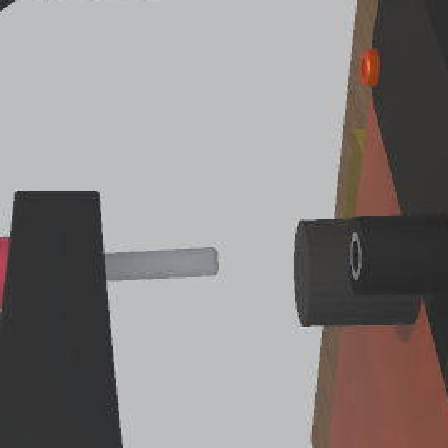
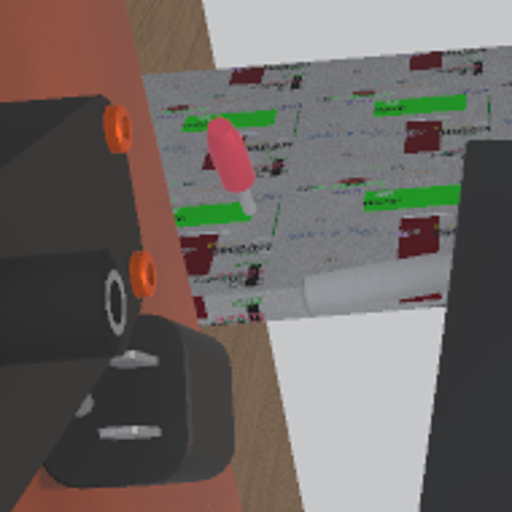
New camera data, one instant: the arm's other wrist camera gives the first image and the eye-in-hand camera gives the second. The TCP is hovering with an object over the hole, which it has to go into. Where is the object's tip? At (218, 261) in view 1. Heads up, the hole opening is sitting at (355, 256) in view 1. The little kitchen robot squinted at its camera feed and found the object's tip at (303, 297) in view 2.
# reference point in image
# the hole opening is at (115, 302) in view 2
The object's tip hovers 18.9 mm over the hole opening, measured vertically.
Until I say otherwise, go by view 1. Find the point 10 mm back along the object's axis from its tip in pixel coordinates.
(146, 265)
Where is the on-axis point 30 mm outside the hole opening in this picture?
(138, 261)
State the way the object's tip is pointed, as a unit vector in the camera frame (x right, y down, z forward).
[0.98, -0.05, -0.18]
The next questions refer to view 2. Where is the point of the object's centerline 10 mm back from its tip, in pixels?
(401, 279)
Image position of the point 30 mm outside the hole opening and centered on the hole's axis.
(413, 278)
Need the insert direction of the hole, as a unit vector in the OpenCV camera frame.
[-1.00, 0.08, -0.01]
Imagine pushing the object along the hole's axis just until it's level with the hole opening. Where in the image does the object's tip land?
(114, 313)
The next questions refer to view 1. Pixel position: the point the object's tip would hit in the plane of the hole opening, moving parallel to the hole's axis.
(357, 257)
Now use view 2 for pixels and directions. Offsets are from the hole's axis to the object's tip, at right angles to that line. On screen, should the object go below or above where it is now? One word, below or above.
above
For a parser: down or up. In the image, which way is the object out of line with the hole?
down
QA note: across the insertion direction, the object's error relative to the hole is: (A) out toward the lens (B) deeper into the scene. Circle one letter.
A
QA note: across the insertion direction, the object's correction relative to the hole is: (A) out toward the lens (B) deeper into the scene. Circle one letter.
B
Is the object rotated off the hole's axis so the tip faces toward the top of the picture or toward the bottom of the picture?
Down
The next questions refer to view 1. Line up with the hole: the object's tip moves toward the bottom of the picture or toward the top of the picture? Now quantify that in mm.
Up, 0.2 mm
